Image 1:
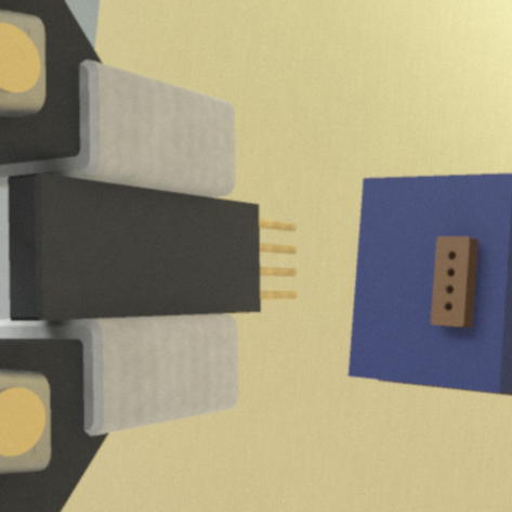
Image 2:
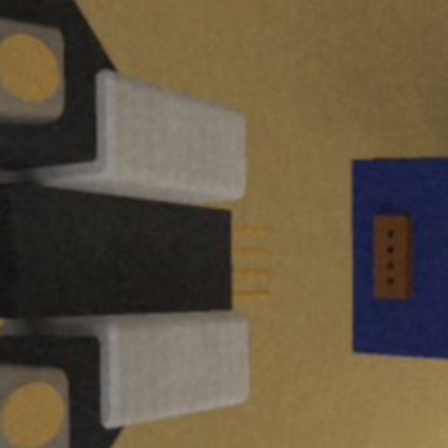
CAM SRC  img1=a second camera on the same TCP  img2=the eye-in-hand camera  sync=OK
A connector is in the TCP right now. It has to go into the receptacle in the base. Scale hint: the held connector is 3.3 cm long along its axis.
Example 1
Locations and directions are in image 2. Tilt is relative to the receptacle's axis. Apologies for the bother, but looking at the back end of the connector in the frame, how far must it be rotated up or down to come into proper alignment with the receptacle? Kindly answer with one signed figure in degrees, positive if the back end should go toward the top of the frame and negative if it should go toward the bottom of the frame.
-5°
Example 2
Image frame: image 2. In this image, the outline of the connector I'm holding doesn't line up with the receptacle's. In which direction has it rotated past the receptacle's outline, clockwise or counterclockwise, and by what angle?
Counterclockwise, 3°.
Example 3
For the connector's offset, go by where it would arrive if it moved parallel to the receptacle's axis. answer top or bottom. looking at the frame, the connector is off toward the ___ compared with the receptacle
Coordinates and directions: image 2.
top
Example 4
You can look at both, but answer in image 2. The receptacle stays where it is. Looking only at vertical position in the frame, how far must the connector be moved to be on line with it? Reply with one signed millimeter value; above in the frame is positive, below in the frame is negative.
-0.6 mm
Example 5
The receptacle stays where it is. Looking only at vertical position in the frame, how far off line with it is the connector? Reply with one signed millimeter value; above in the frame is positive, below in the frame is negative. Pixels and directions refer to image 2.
+0.6 mm
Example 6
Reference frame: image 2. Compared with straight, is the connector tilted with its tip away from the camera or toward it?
It's tilted with its tip toward the camera.
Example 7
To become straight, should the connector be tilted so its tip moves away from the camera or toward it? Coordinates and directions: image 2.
It should be tilted so its tip moves away from the camera.
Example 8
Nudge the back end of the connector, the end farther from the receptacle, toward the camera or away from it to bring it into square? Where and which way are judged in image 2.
Toward the camera
